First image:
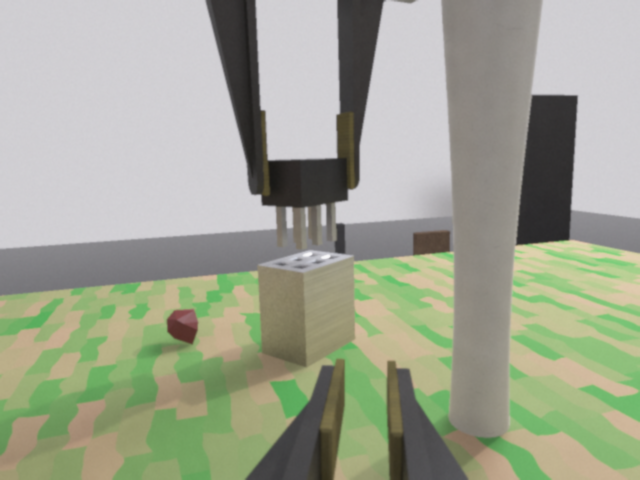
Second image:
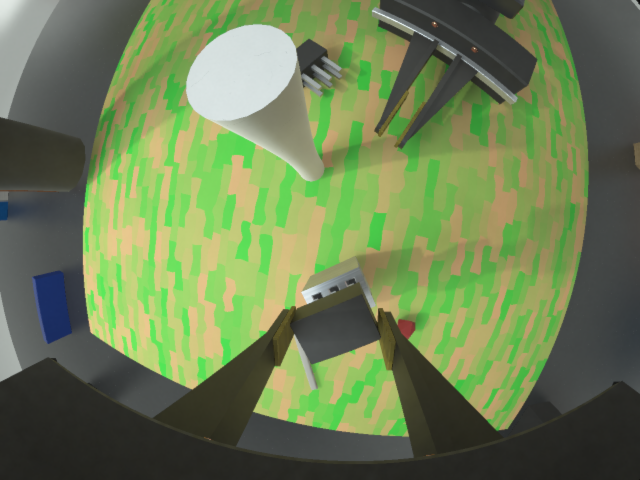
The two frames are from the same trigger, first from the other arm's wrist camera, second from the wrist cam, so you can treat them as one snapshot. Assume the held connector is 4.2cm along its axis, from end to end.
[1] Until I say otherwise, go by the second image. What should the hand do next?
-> It's lined up and straight, so guide it straight in.
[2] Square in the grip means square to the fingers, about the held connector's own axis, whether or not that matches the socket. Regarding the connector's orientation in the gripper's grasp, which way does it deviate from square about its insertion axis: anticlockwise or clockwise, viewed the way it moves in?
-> Anticlockwise
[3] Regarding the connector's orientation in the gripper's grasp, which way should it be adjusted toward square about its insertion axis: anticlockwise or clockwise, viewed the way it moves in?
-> Clockwise
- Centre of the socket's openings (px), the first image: (307, 260)
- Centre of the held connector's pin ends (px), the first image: (307, 243)
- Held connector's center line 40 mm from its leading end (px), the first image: (304, 162)
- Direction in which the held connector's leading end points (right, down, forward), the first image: [0.03, 0.99, 0.16]
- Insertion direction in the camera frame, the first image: [0.03, 0.99, 0.16]
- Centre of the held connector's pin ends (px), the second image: (337, 302)
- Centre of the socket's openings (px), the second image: (338, 299)
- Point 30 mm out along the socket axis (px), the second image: (337, 317)
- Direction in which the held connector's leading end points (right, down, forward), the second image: [0.12, -0.10, 0.99]
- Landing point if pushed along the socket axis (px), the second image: (338, 298)
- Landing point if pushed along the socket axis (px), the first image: (308, 260)
